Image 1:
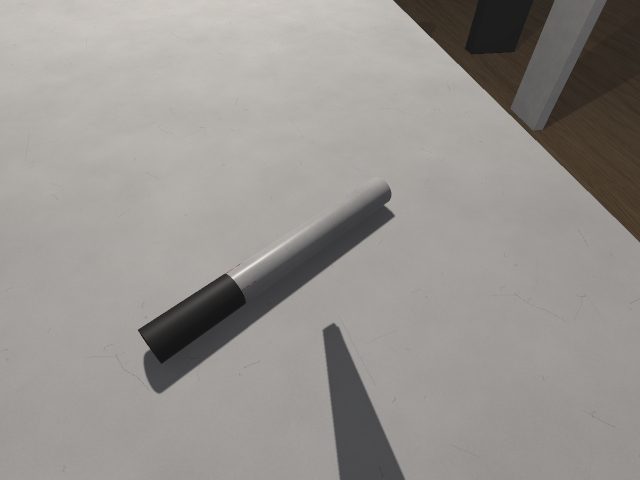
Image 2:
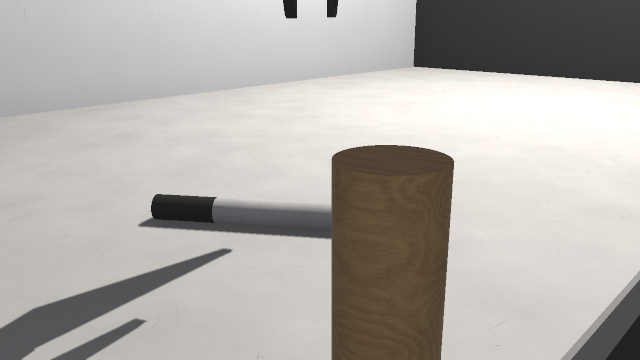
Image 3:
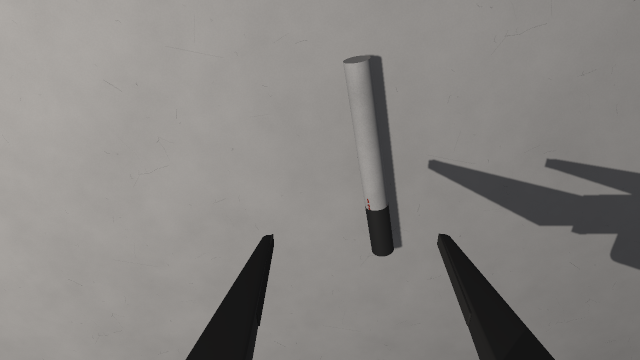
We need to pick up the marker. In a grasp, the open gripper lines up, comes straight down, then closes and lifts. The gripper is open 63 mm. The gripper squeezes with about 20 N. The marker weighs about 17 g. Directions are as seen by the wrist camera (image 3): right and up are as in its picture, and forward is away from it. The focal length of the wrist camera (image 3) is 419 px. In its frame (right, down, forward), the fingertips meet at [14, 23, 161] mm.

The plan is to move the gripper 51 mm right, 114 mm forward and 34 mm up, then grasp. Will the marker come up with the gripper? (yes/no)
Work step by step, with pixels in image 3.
Open fingertips: [370, 162] and [466, 162]
Their height above the table: 6 mm
Way in: a finger hits the marker at [371, 166].
Answer: no
